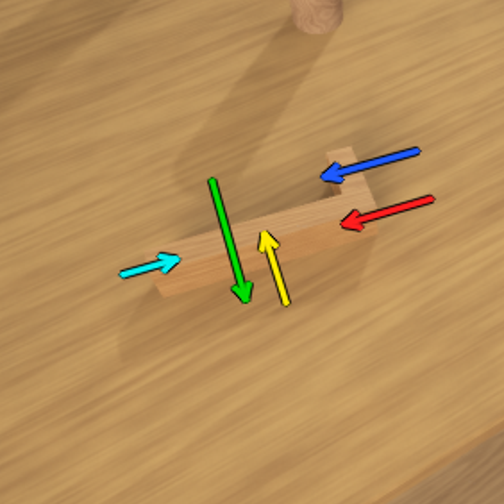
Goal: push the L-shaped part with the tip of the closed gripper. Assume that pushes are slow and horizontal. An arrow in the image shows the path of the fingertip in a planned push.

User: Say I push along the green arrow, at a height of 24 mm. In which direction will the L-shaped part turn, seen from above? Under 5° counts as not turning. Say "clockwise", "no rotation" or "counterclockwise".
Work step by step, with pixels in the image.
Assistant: The push goes from [212, 180] to [245, 299].
In the image, it goes mostly down.
The center of mass is at [284, 229]. Projected to the push's height, it's at [281, 220].
The push's line passes left of the center of mass.
Pushing down, left of the center of mass, turns it counterclockwise.
Answer: counterclockwise
